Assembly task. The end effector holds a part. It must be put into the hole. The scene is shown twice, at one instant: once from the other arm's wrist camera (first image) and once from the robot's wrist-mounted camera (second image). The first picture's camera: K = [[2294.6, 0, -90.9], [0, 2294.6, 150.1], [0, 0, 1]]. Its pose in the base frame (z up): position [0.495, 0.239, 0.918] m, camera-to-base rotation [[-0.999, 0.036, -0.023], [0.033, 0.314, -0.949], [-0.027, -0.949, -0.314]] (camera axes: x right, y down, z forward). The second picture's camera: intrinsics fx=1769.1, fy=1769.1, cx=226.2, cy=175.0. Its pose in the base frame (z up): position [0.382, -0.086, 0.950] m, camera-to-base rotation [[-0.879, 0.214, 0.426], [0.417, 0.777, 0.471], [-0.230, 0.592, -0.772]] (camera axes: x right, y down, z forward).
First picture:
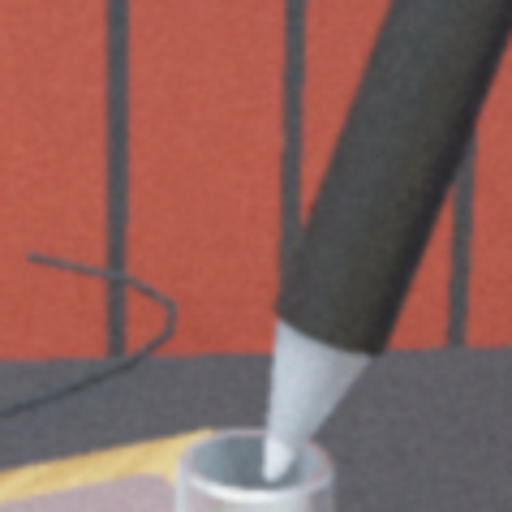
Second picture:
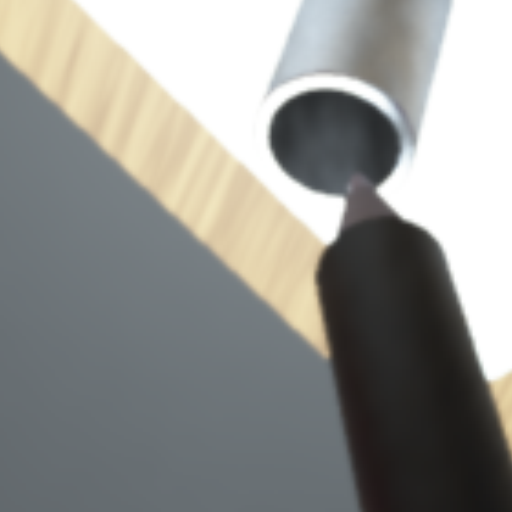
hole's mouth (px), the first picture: (255, 461)
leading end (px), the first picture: (270, 476)
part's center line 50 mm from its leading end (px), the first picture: (432, 64)
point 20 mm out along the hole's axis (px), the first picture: (258, 297)
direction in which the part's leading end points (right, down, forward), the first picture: [-0.29, 0.91, 0.29]
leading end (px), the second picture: (357, 179)
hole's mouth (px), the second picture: (333, 143)
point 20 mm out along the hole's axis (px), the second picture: (295, 263)
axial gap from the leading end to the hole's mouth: 0.4 mm
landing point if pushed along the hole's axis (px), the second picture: (358, 177)
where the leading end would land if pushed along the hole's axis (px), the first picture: (270, 479)
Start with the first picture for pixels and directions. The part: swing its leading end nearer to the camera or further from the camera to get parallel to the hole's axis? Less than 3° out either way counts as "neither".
further
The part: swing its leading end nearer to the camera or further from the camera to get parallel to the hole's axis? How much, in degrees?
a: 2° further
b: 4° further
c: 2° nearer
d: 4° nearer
b
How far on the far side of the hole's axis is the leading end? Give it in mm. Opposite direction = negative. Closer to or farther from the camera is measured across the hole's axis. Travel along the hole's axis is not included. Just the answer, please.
-4.5
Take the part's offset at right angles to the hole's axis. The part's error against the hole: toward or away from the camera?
Toward
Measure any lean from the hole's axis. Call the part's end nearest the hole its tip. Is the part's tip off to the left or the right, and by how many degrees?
The left, 18°
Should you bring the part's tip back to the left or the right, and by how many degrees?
The right, 18°
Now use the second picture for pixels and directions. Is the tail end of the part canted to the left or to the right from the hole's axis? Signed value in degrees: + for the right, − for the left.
+15
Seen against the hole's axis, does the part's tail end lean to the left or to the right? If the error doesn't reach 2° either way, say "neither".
right
